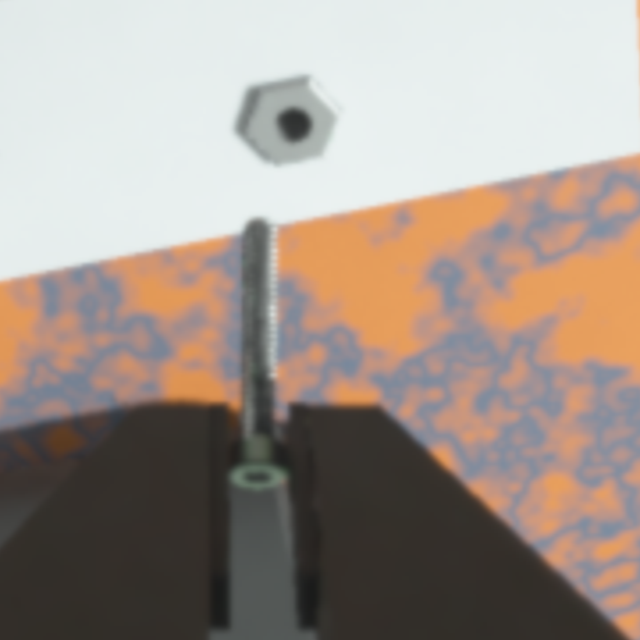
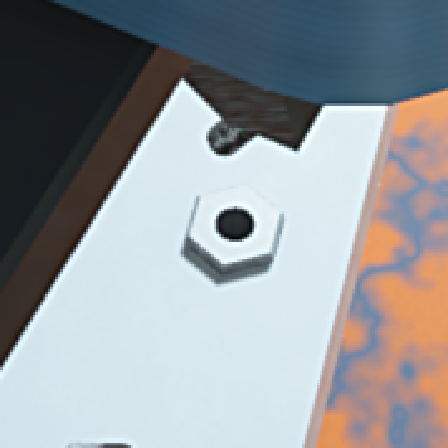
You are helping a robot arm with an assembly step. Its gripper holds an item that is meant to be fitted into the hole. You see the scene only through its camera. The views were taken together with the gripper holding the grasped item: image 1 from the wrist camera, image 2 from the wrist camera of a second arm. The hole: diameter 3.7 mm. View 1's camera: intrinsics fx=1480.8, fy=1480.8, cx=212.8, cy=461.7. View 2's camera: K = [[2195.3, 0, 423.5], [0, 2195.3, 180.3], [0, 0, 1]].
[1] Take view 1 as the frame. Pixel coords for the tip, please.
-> [259, 226]

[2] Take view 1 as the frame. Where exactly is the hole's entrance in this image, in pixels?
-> [293, 125]

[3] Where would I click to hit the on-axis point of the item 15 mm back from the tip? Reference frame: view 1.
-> [258, 379]

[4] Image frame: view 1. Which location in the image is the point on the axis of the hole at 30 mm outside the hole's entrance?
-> [309, 285]

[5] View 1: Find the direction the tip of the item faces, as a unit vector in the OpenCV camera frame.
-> [0.02, -0.90, 0.44]

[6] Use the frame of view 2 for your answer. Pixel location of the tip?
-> [222, 140]

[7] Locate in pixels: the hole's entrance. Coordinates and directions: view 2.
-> [234, 224]

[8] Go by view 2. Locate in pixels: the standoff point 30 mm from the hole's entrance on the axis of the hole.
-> [239, 32]

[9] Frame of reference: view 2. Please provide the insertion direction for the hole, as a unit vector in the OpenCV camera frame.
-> [-0.09, 0.53, 0.84]

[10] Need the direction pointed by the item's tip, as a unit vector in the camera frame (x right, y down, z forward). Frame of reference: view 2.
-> [-0.47, 0.29, 0.83]

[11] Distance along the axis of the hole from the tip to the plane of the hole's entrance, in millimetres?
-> 19 mm

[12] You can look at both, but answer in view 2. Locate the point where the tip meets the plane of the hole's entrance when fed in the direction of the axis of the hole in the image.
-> [220, 257]

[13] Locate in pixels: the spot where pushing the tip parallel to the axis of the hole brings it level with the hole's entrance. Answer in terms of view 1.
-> [254, 129]

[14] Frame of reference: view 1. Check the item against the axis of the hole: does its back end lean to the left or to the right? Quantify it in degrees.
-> left, 3.7°

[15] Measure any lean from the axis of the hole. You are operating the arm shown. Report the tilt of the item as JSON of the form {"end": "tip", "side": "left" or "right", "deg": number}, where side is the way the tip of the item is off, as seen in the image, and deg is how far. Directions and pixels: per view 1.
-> {"end": "tip", "side": "right", "deg": 3.7}

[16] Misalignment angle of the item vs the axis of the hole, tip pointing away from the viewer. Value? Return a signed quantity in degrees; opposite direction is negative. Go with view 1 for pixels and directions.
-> -26.1

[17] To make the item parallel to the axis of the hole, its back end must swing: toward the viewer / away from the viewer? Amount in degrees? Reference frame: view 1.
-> toward, 26.1°

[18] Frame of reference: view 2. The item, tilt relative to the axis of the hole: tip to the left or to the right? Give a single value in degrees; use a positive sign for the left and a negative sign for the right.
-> 23.1

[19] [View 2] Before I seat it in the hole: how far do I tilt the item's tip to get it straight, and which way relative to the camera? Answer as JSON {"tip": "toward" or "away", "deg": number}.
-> {"tip": "toward", "deg": 13.2}

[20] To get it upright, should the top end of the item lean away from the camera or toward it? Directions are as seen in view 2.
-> away
